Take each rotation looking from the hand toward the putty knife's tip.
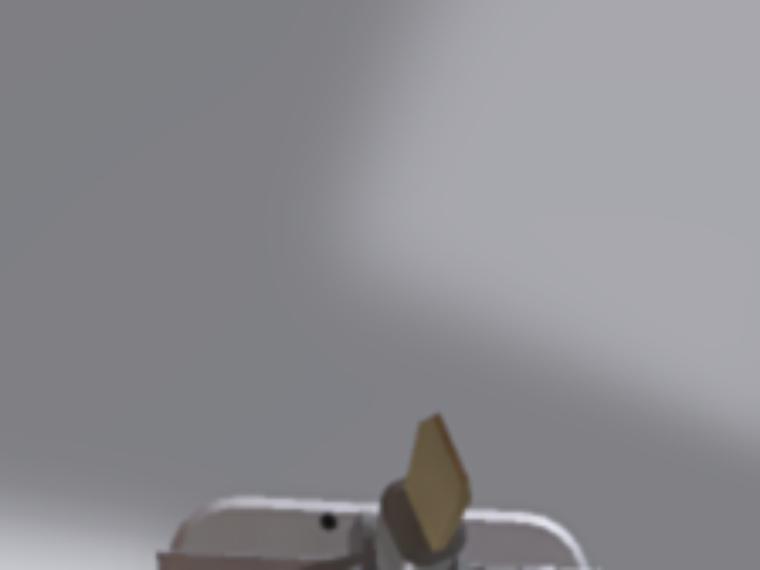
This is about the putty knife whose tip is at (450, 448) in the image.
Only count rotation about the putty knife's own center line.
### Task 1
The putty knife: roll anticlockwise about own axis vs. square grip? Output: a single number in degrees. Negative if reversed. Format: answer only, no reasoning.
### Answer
-25
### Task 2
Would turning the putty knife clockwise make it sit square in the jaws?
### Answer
no
